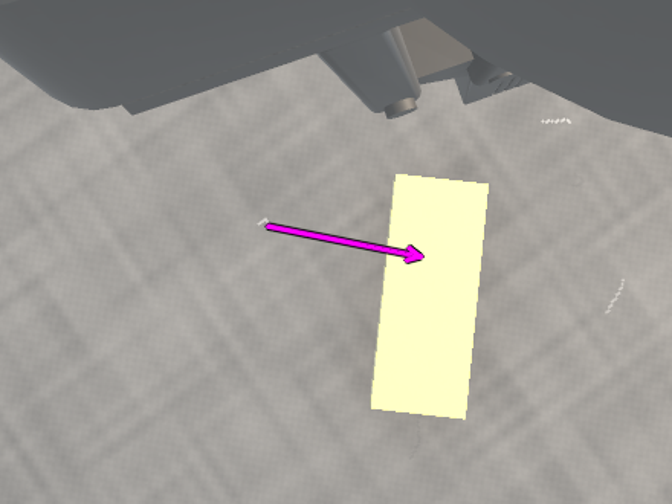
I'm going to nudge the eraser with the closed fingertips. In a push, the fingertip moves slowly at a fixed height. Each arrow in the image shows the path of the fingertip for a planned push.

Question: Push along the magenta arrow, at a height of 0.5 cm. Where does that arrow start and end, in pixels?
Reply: From (268, 226) to (420, 256)

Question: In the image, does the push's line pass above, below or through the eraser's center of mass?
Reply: Above it

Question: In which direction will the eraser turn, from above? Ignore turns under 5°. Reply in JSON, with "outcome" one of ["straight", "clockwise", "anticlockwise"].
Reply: {"outcome": "clockwise"}
